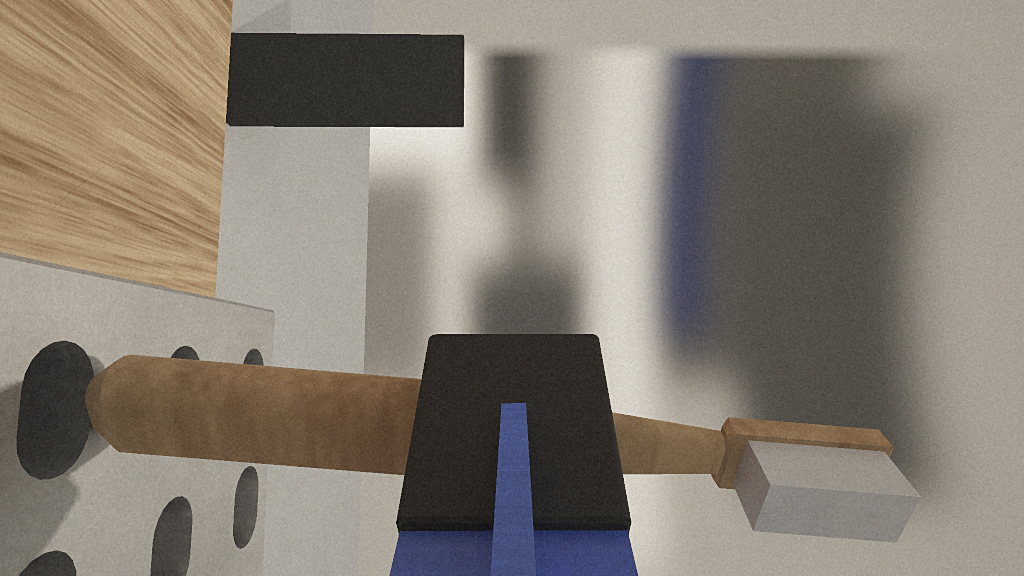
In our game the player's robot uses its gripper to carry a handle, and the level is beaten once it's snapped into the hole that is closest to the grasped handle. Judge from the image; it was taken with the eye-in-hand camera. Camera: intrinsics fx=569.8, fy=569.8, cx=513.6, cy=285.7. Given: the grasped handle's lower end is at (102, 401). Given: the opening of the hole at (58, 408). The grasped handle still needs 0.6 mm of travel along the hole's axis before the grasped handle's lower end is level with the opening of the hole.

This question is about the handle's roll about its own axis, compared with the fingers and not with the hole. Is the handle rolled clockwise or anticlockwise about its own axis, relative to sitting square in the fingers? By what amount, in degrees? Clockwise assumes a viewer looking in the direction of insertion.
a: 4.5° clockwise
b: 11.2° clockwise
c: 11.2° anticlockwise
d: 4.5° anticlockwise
b
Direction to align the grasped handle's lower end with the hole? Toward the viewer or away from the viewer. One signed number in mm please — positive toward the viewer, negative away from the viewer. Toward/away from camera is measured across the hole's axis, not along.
8.1
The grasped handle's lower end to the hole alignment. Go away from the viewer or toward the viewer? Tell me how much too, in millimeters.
toward, 8.1 mm
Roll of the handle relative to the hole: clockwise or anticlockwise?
anticlockwise
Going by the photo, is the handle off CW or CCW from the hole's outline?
It's off 33.2° CCW.
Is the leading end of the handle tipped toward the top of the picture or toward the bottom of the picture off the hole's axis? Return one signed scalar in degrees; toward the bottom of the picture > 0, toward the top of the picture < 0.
-5.1
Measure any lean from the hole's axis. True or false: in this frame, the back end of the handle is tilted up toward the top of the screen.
False
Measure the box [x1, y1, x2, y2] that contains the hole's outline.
[16, 341, 93, 479]
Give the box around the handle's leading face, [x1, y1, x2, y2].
[85, 372, 118, 430]
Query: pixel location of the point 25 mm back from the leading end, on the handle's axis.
(263, 414)
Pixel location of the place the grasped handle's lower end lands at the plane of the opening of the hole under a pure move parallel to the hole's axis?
(98, 401)
